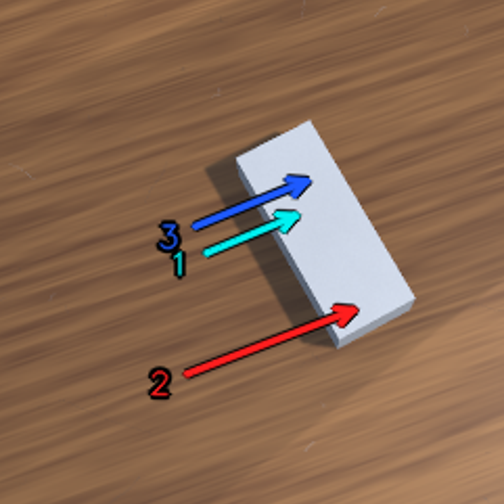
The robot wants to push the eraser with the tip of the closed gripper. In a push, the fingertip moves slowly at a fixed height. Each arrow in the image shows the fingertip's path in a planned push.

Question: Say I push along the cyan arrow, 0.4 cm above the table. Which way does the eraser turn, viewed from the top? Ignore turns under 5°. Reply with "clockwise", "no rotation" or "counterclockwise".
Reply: clockwise
